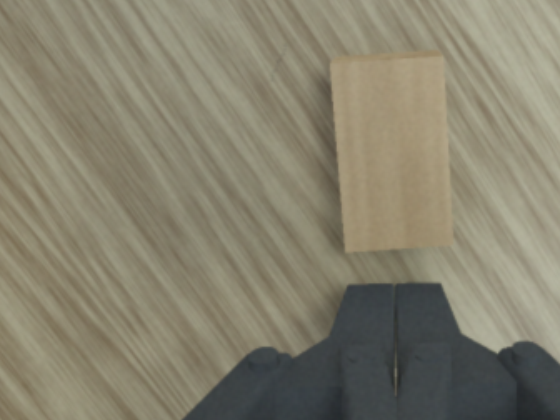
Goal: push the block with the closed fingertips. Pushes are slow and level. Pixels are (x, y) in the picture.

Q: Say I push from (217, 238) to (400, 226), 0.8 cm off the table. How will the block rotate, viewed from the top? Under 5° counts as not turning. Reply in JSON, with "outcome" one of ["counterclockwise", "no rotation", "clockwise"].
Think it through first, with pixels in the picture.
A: In the picture, it goes mostly right.
The center of mass is at (393, 148).
The push's line passes below the center of mass.
Pushing right, below the center of mass, turns it counterclockwise.
Answer: {"outcome": "counterclockwise"}
